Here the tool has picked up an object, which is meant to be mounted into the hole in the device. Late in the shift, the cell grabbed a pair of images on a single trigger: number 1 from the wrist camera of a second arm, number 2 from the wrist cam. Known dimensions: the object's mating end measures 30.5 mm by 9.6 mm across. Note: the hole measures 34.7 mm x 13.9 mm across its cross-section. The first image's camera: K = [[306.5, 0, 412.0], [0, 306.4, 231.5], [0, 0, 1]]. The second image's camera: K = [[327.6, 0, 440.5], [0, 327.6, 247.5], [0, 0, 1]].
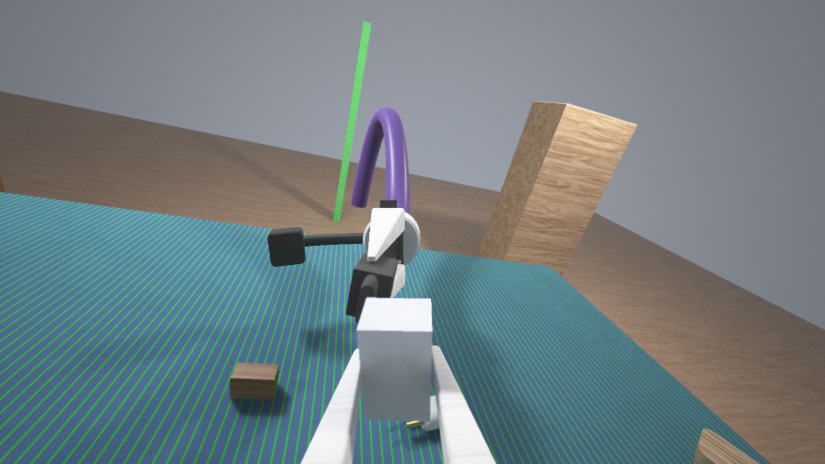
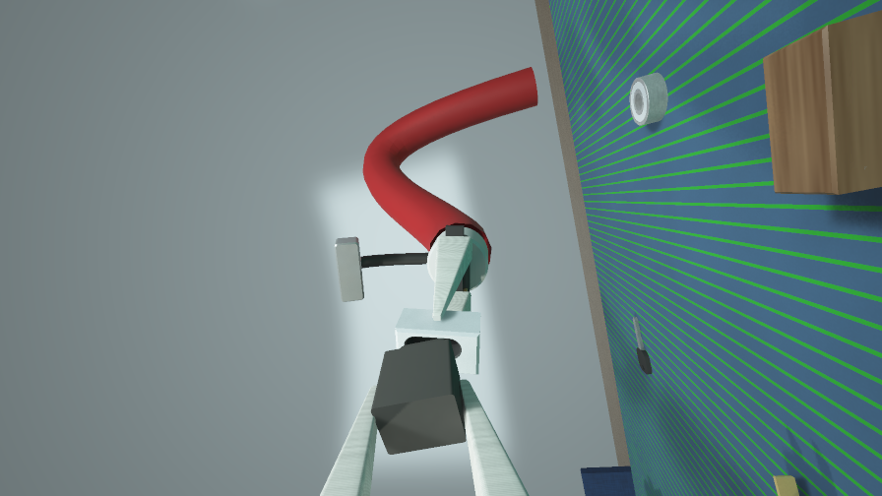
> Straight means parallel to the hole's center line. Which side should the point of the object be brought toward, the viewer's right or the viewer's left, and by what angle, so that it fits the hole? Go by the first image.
The viewer's right, 2.2°
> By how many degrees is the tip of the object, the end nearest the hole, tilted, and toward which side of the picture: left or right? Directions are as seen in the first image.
2.2° to the left
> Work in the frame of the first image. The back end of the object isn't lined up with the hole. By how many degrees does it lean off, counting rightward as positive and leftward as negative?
+2.2°
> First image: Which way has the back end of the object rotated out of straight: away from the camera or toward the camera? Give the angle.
Away from the camera, 7.8°
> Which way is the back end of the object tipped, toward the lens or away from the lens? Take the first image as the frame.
Away from the lens
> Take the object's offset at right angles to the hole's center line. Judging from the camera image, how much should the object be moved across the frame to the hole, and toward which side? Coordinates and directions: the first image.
18.7 mm toward the right
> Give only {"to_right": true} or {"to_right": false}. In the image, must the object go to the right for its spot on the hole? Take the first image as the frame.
{"to_right": true}
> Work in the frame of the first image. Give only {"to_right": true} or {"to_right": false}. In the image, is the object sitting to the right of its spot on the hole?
{"to_right": false}
